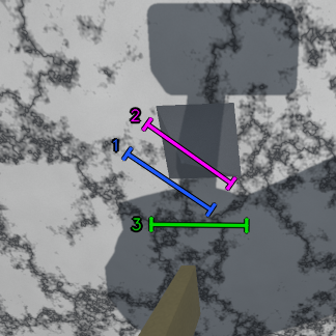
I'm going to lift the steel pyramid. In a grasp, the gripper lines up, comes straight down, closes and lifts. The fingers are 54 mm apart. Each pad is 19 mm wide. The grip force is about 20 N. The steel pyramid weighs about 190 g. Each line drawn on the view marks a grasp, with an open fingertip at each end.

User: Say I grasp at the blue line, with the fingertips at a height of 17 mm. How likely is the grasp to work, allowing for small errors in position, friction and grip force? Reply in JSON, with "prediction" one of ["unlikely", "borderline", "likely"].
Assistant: {"prediction": "unlikely"}
